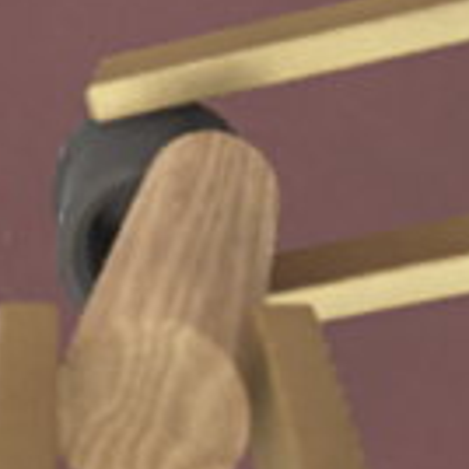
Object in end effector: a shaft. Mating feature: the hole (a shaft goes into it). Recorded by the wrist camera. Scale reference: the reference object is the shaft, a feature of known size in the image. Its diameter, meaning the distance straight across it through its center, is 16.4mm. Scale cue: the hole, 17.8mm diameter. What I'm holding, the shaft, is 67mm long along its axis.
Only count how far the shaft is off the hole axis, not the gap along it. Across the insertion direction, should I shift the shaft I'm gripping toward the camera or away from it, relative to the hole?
I should shift it away from the camera.
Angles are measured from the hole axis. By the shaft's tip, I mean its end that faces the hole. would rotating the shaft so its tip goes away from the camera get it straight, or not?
no
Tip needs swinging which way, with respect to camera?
Toward the camera.
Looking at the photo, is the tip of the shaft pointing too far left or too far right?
It's pointing too far right.
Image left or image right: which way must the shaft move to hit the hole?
Image left
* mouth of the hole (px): (156, 255)
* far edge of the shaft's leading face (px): (214, 262)
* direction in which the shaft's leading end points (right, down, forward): [0.17, -0.11, 0.98]
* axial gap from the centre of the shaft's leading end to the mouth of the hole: 1.4 mm
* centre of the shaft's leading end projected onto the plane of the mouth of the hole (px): (210, 192)
